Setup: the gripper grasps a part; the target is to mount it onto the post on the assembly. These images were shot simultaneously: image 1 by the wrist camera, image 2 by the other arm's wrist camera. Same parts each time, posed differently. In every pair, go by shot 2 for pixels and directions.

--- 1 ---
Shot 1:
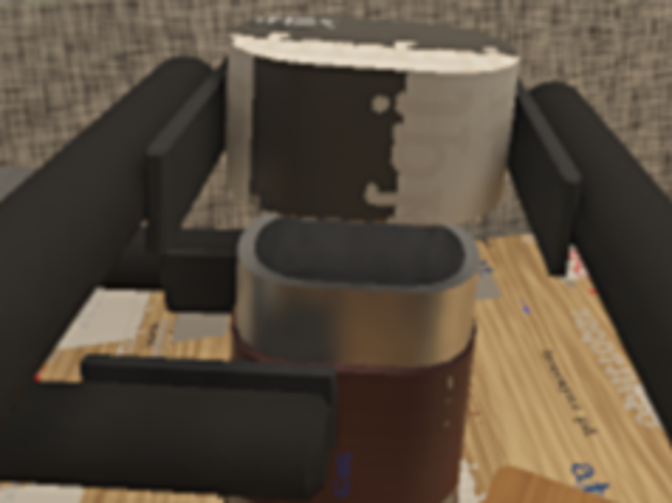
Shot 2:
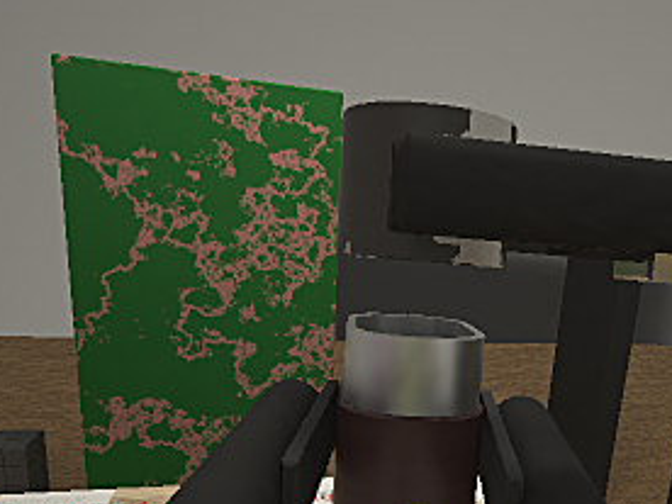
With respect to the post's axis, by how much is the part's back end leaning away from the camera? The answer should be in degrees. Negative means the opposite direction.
0
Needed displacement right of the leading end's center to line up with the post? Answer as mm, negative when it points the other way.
0
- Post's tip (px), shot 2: [412, 324]
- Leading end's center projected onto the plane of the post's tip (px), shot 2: [412, 324]

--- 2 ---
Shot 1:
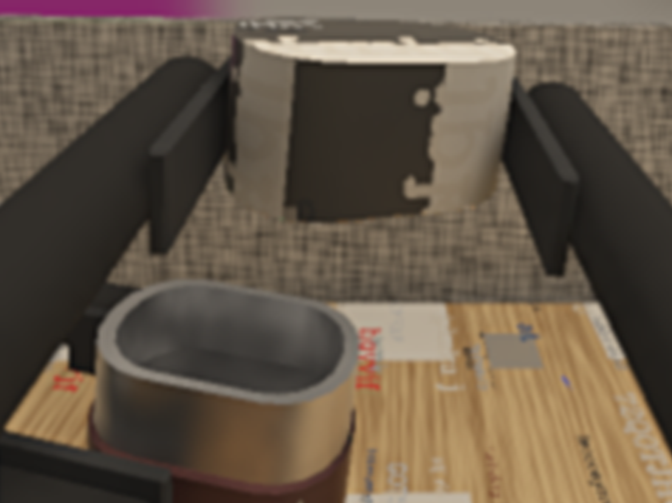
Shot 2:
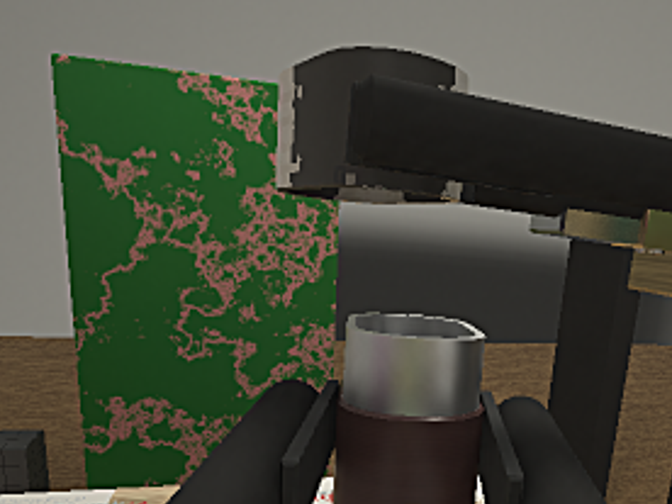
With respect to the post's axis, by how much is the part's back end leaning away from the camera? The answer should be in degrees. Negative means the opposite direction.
-1
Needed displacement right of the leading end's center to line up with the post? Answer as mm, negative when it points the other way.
11
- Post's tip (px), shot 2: [412, 324]
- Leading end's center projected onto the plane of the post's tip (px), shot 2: [358, 313]

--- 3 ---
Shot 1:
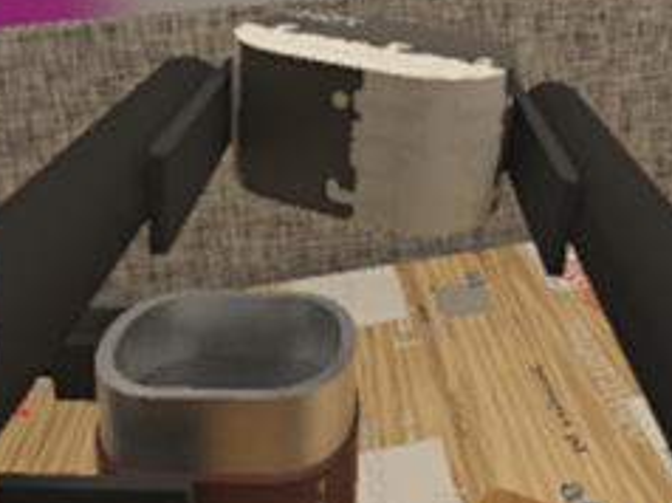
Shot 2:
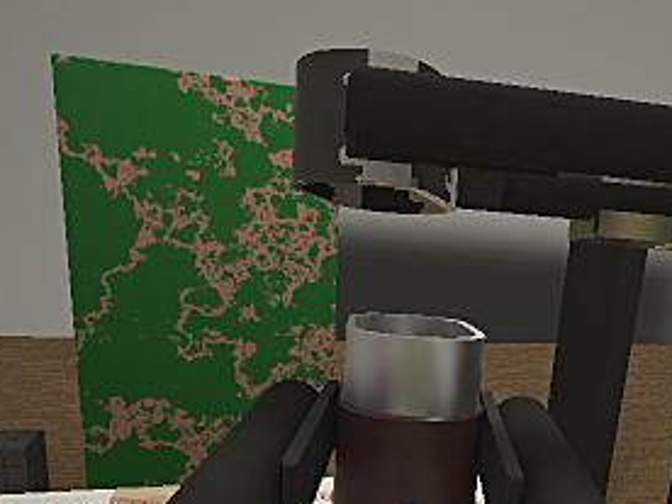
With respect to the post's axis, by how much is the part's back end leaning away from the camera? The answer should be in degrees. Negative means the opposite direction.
2
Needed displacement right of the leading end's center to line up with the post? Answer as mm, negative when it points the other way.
8
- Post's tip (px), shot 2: [412, 324]
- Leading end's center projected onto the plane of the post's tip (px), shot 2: [372, 312]

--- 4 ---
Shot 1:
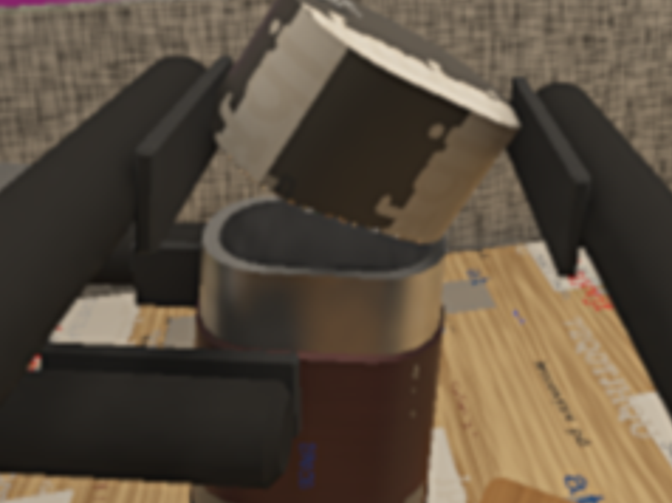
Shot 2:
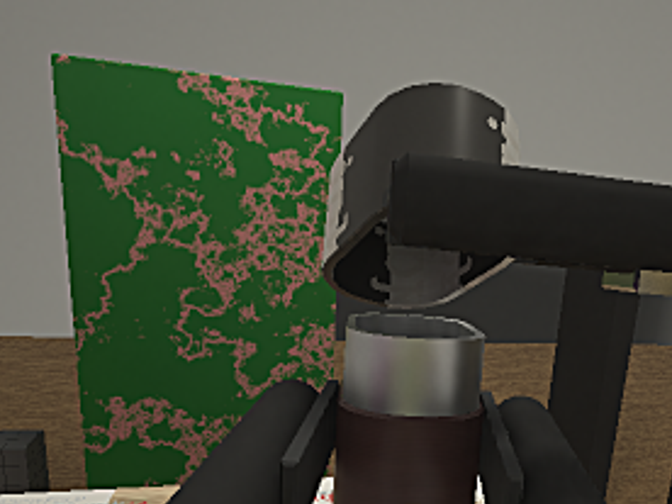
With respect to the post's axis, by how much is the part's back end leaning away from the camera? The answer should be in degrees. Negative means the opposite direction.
28
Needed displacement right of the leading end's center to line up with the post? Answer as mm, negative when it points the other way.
0
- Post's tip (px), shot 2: [412, 324]
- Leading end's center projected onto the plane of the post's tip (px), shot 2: [413, 324]

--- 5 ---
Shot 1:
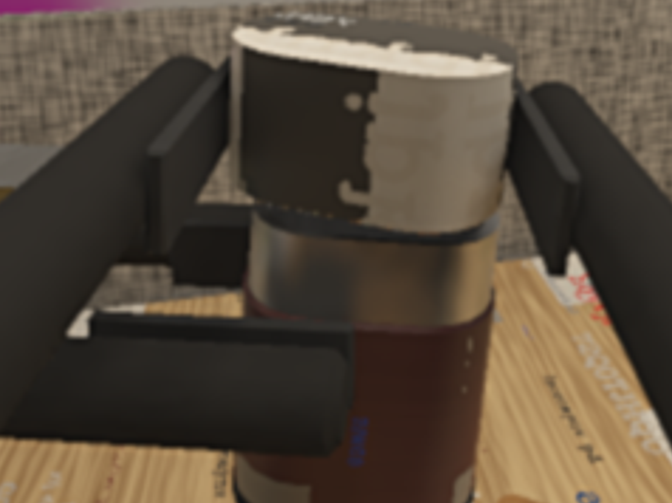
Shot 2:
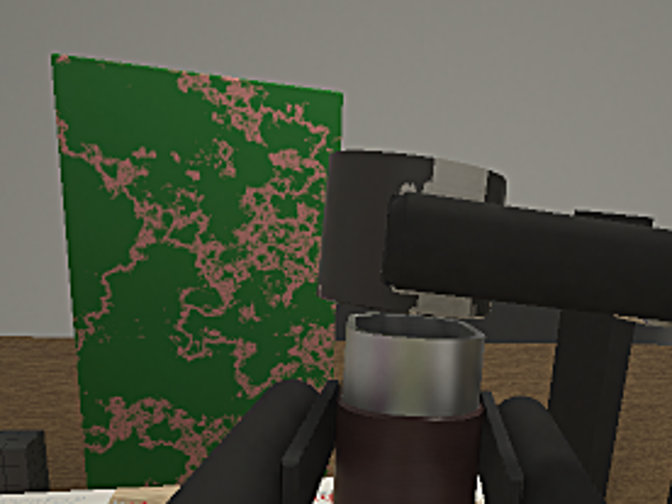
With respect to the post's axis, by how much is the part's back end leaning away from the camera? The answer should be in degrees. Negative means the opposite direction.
0
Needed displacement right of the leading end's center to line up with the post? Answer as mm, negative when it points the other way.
1
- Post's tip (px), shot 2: [412, 324]
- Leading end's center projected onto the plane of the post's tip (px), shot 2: [409, 325]

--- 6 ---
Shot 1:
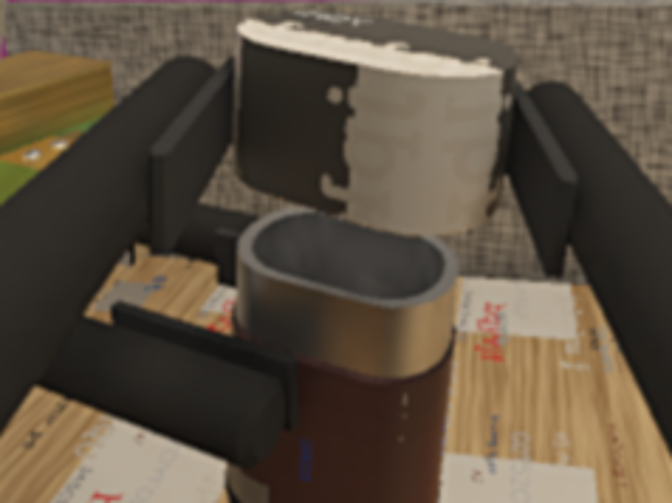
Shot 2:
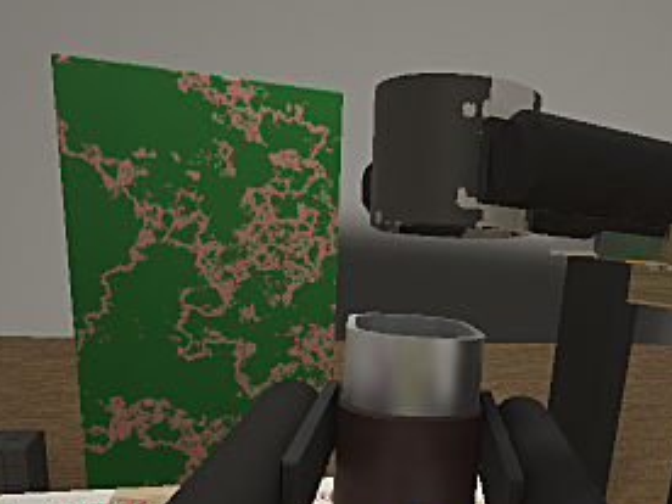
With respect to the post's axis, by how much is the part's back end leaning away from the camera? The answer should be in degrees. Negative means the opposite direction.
0
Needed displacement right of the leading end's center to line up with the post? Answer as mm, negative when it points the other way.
-6
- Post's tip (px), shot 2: [412, 324]
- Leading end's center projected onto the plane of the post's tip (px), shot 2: [442, 324]
